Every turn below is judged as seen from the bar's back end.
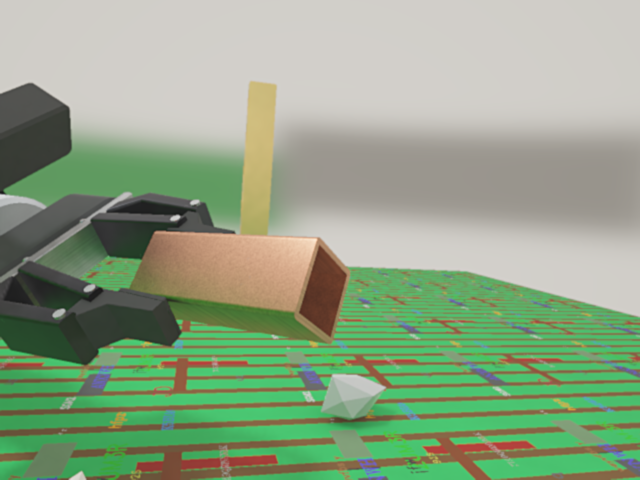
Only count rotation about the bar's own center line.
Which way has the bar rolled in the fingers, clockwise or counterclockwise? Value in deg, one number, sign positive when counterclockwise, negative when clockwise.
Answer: -27
